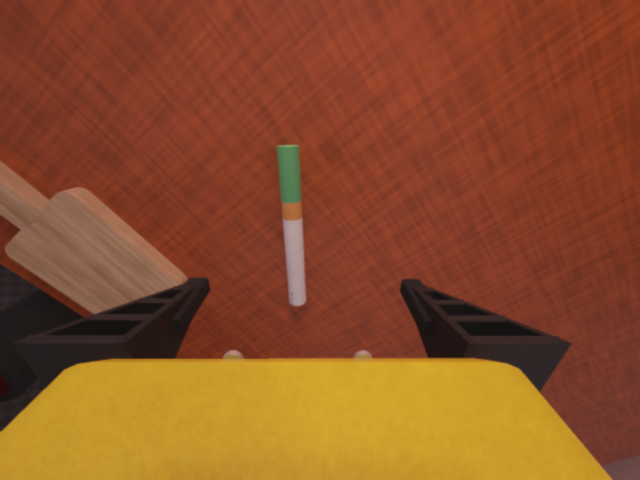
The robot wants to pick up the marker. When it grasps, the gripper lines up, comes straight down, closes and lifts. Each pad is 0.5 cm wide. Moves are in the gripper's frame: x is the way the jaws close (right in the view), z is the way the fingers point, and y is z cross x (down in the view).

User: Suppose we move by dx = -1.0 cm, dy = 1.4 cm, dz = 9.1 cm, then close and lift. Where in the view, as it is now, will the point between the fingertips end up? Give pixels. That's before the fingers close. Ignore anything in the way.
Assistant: (298, 234)

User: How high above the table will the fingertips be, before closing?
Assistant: 0.5 cm

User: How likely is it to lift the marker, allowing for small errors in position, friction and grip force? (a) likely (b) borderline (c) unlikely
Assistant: a

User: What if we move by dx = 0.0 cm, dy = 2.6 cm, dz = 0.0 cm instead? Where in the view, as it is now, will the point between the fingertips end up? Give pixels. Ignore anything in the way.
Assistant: (306, 325)

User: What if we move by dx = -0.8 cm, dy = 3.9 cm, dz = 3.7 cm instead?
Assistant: (296, 298)

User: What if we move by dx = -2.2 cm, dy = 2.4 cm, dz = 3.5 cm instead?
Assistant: (274, 282)

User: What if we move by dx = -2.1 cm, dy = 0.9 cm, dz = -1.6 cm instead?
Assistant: (258, 322)

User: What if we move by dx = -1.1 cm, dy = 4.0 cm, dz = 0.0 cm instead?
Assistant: (286, 343)

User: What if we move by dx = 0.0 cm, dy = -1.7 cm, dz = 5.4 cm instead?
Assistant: (308, 214)

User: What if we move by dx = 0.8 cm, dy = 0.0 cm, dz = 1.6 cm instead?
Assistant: (320, 267)

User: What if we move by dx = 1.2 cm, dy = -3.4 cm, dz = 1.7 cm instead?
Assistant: (331, 206)
